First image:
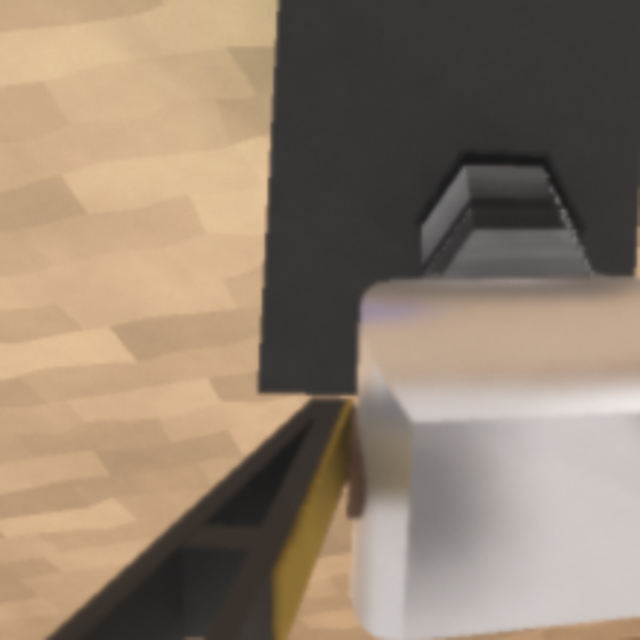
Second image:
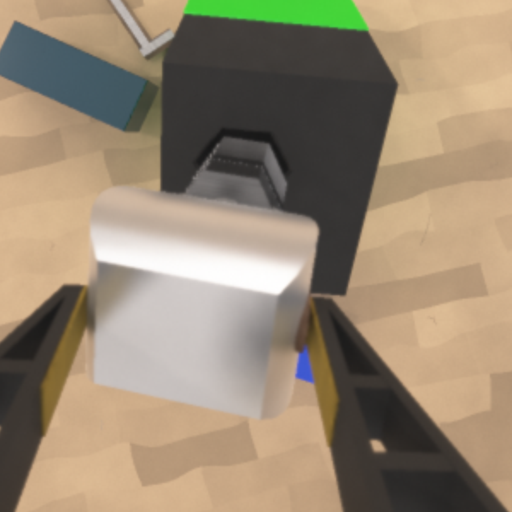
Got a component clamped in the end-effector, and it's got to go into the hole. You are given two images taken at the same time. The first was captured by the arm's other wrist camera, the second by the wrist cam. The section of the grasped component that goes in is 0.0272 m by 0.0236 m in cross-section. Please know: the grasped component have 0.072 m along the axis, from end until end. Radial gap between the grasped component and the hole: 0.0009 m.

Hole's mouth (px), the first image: (500, 224)
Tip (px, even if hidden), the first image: (498, 225)
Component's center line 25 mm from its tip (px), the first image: (513, 294)
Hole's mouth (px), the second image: (242, 166)
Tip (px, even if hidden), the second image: (242, 174)
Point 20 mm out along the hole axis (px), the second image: (240, 208)
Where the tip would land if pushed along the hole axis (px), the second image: (243, 168)
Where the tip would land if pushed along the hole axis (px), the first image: (499, 221)
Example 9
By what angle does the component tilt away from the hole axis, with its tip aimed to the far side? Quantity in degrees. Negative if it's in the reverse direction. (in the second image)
12
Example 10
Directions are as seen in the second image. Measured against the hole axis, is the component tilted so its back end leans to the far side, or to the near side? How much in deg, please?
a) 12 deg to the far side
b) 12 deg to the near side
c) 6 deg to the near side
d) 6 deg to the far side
b
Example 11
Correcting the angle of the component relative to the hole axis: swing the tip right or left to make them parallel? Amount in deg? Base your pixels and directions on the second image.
7 deg left
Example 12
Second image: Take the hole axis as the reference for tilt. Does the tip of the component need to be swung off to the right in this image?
No.
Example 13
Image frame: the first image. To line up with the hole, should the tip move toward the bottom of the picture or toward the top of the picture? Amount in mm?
0.6 mm down
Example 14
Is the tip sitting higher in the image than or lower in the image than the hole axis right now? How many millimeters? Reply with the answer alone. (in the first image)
0.6 mm higher
